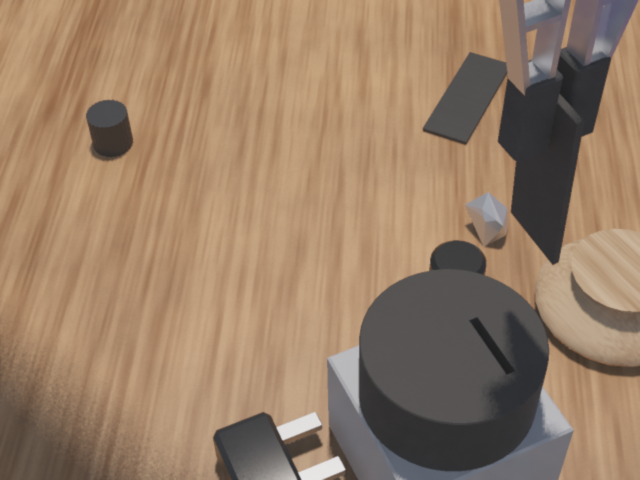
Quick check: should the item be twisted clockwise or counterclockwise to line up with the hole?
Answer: clockwise
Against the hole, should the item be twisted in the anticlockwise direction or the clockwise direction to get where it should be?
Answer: clockwise
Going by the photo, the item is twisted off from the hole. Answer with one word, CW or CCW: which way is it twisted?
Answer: CCW
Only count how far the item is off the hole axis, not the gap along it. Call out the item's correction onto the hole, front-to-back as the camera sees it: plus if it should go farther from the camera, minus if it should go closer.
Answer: -16 mm
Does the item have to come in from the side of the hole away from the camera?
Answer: Yes
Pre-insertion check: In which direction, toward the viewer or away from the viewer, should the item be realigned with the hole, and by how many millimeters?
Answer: Toward the viewer, 16 mm
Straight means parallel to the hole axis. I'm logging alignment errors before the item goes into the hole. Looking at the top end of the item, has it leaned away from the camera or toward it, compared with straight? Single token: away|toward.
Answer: toward
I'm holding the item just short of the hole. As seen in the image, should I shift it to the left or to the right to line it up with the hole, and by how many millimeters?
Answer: To the left, 7 mm
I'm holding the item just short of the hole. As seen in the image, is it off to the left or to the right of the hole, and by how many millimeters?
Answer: To the right, 7 mm
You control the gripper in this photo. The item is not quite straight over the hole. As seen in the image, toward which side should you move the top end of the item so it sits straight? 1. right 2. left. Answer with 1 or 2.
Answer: 1
